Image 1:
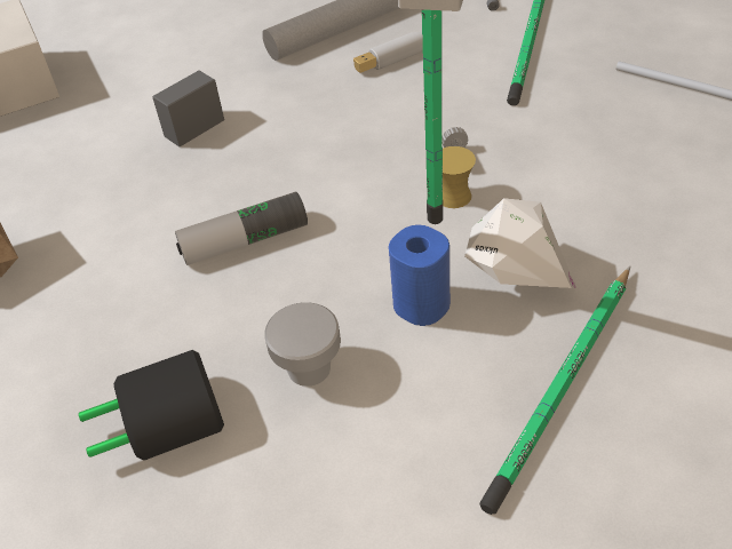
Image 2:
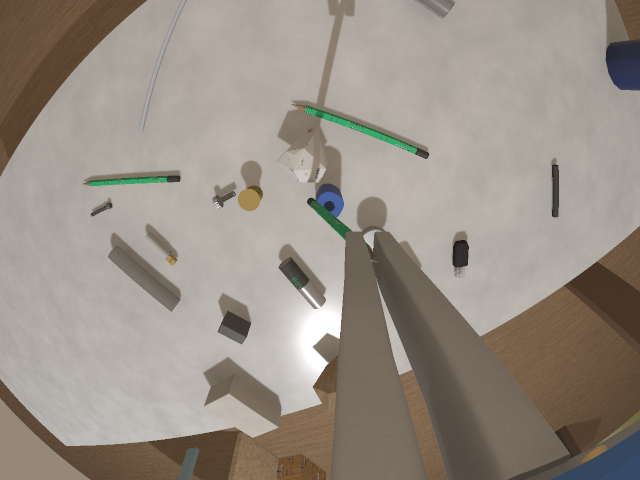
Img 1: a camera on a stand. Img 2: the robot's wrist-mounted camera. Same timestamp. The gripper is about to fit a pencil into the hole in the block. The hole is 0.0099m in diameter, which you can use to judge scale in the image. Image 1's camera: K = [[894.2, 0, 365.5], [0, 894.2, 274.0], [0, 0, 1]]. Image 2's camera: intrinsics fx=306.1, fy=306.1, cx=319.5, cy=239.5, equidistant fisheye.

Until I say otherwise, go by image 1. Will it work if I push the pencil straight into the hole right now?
No. Tilt the pencil's back end 14 degrees away from the camera, pivoting on its leading end. Shift the pencil 8.2 mm left and 15.2 mm towards the camera. Then guide it straight in.
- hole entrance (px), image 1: [417, 244]
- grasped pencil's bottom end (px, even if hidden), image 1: [435, 218]
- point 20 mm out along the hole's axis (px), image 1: [416, 211]
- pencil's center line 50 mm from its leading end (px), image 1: [434, 151]
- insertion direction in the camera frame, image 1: [0.08, 0.69, 0.72]
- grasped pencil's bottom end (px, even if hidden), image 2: [310, 201]
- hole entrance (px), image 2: [329, 206]
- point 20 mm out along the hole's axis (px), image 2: [329, 212]
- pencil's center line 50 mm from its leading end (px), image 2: [324, 213]
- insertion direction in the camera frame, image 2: [0.00, -0.36, 0.93]
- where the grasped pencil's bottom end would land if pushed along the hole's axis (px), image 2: [310, 201]
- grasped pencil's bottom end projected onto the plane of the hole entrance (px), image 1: [435, 220]
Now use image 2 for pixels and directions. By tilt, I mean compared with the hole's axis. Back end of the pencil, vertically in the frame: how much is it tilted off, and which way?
3°, up
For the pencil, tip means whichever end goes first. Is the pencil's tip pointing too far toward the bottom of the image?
Yes
